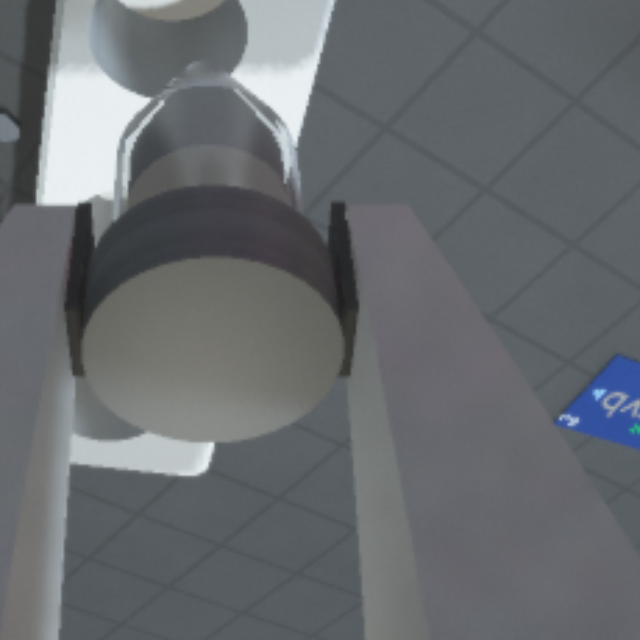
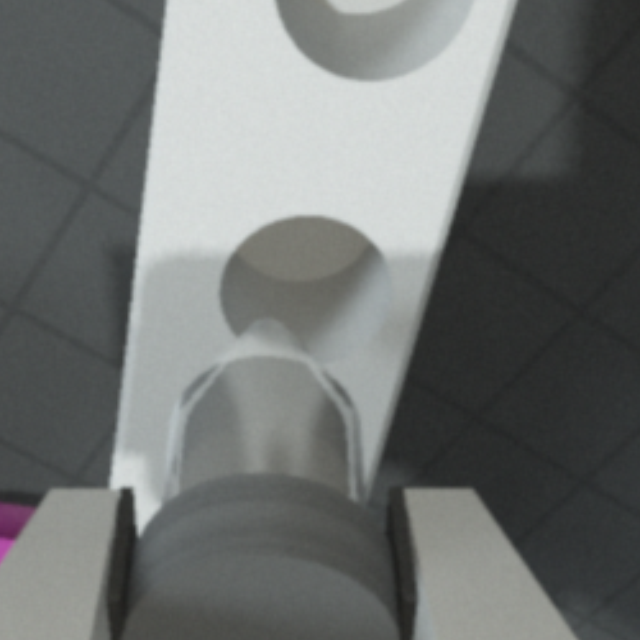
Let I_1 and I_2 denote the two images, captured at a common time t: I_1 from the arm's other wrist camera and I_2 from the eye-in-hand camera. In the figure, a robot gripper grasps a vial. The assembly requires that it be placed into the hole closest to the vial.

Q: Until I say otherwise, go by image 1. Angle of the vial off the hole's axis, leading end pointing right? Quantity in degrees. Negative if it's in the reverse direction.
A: -1

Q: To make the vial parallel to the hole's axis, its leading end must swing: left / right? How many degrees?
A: 1 deg right
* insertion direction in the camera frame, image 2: [0.00, -0.66, 0.75]
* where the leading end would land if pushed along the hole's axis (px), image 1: (203, 35)

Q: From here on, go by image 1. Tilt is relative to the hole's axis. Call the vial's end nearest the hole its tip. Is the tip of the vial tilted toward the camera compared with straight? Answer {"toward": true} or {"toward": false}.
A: {"toward": false}

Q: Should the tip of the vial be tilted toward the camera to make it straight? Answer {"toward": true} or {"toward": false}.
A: {"toward": true}
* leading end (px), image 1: (203, 77)
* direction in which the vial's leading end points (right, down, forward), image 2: [0.02, -0.68, 0.73]
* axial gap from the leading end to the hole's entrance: 12.3 mm
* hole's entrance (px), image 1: (167, 33)
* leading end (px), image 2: (267, 337)
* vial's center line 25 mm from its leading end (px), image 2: (265, 449)
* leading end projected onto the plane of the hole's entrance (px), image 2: (267, 292)
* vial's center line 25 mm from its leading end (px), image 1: (206, 175)
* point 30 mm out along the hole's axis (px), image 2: (312, 413)
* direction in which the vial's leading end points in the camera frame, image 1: [-0.02, -0.64, 0.77]
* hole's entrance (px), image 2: (305, 294)
